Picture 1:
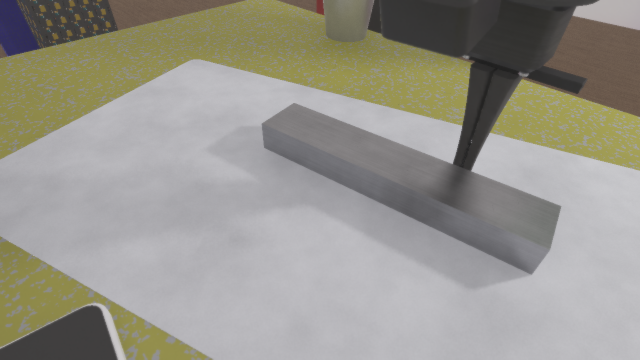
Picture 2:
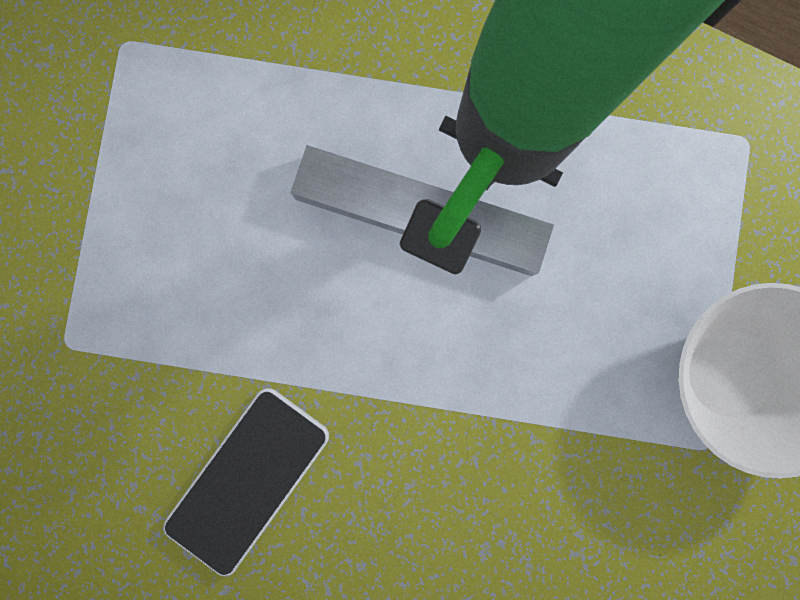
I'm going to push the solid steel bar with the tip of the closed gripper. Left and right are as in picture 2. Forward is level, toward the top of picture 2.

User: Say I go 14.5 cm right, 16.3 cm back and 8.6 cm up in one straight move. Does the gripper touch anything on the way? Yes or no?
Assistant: Yes
